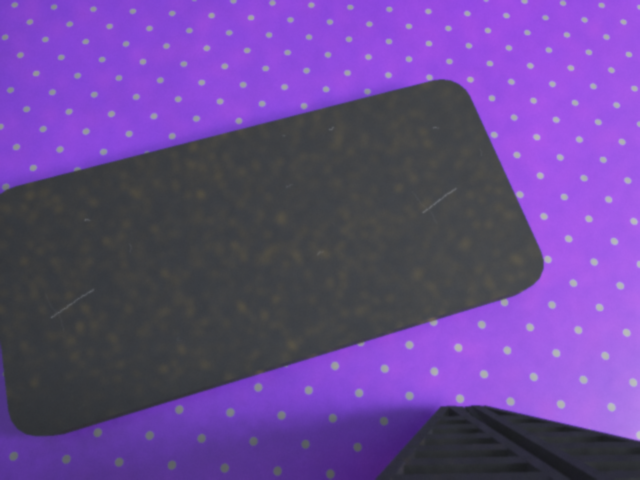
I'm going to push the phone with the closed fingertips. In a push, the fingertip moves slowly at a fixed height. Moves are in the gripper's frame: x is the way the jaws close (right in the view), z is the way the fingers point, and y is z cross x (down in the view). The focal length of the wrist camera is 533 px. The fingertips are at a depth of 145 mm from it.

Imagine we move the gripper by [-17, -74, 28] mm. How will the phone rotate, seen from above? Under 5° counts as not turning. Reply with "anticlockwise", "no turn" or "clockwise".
anticlockwise

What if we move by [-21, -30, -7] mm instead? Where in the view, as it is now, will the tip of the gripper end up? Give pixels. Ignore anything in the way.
[389, 328]

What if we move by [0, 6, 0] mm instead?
[463, 453]
